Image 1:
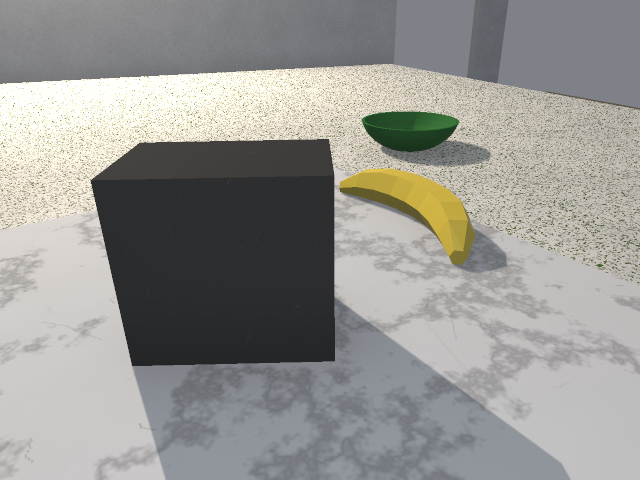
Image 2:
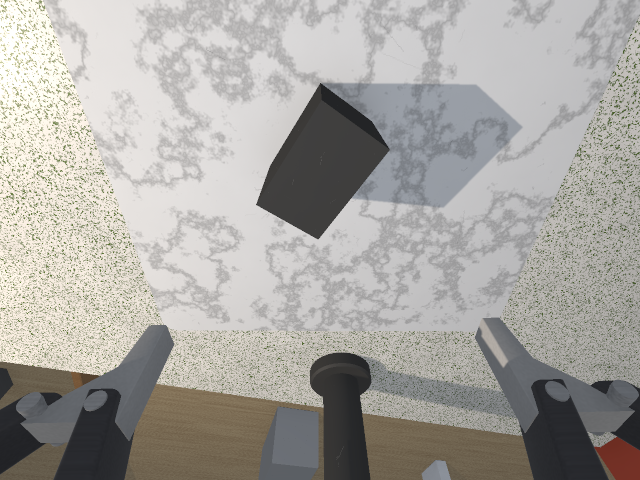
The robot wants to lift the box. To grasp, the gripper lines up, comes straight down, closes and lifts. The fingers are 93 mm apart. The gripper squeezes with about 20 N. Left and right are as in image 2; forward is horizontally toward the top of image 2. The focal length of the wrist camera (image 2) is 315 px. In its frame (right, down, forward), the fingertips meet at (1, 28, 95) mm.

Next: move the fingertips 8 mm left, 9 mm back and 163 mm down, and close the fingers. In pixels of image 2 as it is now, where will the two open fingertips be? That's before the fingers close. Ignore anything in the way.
(246, 170) and (370, 167)

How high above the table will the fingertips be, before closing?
62 mm

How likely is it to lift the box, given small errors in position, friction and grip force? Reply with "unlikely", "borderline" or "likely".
borderline
